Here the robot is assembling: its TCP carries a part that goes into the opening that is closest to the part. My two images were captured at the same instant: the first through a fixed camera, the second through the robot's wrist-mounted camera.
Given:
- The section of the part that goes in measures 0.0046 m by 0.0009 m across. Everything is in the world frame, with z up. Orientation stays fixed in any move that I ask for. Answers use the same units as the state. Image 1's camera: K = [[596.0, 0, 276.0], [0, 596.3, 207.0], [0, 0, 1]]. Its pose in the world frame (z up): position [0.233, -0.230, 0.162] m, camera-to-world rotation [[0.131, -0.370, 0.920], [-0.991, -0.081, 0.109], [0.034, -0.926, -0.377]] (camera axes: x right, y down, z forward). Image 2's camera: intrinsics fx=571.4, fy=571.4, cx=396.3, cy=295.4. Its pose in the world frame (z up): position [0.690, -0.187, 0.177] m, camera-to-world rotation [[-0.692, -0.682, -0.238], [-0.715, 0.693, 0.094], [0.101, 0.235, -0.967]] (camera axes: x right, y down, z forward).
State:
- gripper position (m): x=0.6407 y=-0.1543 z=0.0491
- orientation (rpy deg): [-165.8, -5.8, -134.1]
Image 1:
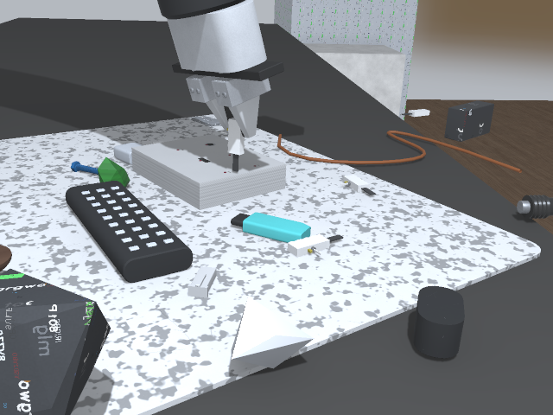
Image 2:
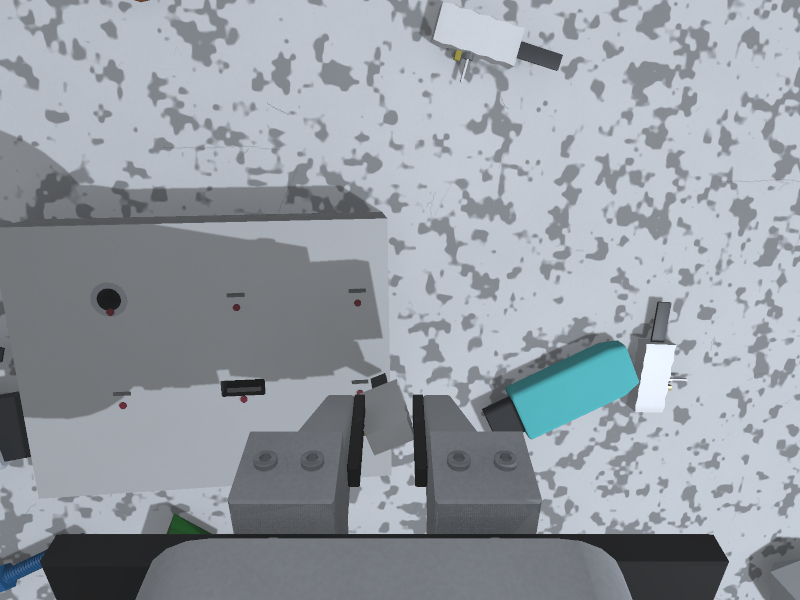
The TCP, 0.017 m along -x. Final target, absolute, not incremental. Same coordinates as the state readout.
x=0.6237 y=-0.1543 z=0.0491
